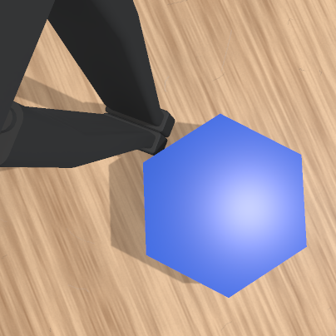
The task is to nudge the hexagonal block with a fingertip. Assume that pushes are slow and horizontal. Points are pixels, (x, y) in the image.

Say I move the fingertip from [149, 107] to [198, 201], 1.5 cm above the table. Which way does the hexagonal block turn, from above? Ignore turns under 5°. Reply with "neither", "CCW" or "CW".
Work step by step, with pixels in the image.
In the image, it goes mostly down.
The center of mass is at [226, 204].
The push's line passes left of the center of mass.
Pushing down, left of the center of mass, turns it counterclockwise.
Answer: CCW
